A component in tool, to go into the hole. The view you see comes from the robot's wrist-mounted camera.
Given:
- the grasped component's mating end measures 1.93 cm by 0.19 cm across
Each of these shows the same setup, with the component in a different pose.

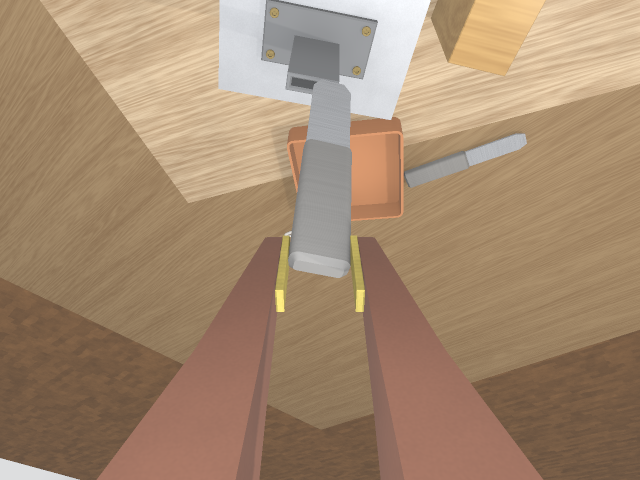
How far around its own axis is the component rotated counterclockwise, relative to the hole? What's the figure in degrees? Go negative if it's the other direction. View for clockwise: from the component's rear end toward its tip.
-3
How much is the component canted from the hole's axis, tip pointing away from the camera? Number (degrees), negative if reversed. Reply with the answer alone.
-2
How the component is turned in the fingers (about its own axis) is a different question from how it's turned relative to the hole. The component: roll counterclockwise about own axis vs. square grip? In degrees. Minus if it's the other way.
-13
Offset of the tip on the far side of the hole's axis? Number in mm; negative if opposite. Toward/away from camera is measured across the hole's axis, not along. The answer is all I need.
-3
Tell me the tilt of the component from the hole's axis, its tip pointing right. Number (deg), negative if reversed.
1
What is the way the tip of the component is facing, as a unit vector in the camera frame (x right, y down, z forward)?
[0.06, -0.73, 0.68]

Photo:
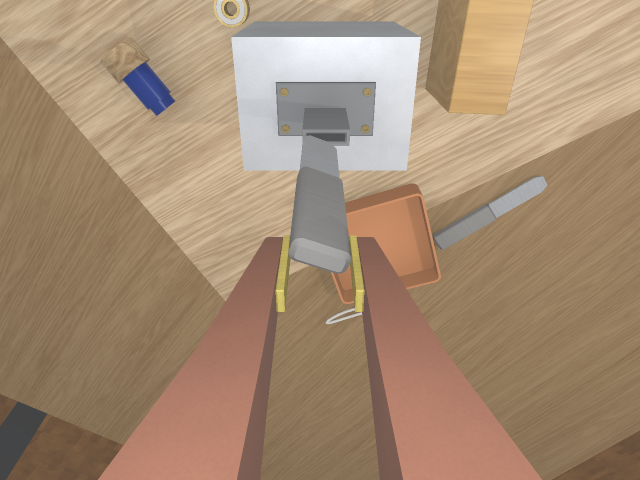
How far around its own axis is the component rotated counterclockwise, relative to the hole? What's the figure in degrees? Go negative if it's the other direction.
-21
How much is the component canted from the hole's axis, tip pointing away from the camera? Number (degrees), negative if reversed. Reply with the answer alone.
0
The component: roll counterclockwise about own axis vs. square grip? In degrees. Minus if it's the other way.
-21
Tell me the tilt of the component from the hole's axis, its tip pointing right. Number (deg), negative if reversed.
0
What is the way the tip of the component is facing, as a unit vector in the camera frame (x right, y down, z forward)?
[0.00, -0.51, 0.86]

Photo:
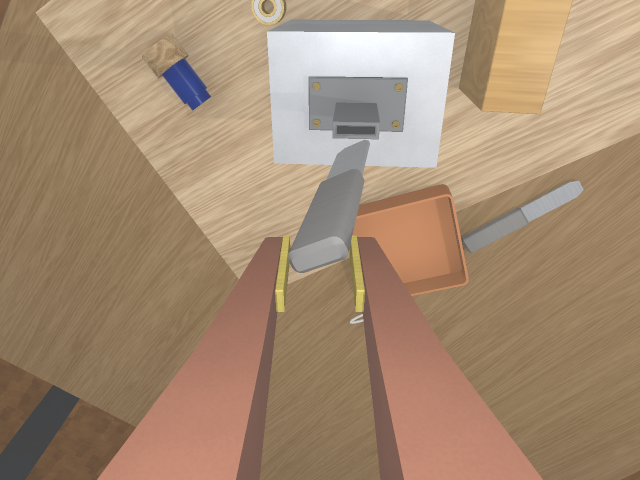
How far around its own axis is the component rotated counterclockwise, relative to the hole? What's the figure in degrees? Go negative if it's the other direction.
27
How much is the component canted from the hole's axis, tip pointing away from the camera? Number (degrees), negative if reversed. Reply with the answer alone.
1
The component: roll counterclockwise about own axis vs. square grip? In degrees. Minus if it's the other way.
27
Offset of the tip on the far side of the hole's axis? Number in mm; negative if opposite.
5
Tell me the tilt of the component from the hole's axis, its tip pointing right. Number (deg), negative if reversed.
5
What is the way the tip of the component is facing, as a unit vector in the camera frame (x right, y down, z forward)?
[0.17, -0.48, 0.86]
